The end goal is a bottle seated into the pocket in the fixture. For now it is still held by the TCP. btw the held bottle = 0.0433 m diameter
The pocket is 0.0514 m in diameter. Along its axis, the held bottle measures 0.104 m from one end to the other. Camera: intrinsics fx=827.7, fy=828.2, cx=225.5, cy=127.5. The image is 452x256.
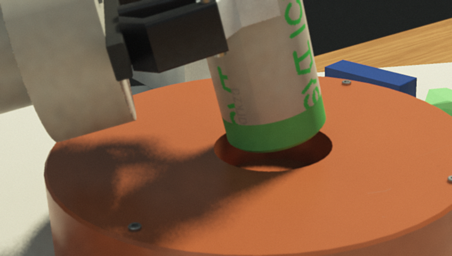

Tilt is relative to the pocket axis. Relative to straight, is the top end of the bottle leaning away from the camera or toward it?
It leans 2 degrees toward the camera.

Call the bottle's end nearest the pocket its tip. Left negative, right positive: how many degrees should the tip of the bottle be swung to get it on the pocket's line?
-11°

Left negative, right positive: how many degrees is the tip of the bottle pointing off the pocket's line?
11°

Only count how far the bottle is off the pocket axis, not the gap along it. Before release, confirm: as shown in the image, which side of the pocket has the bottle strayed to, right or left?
Right

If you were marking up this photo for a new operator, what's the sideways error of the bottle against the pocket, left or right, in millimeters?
Right, 2 mm
